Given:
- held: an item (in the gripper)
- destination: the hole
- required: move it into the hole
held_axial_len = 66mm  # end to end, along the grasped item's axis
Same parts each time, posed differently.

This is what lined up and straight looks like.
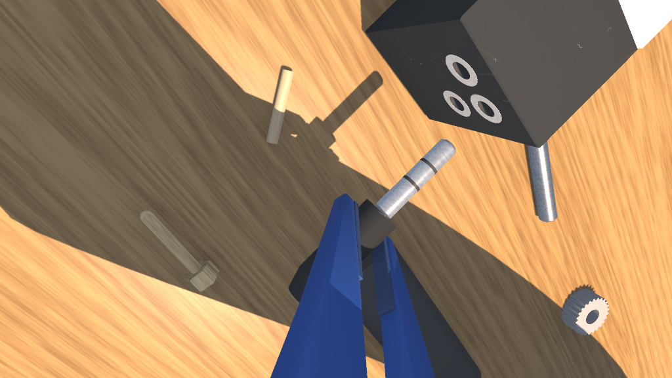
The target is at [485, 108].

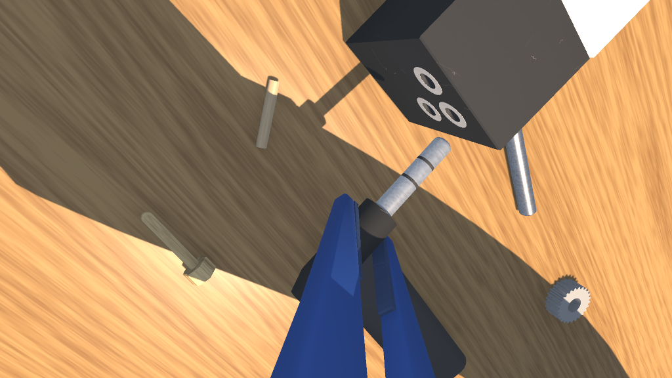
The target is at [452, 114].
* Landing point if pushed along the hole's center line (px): [468, 117]
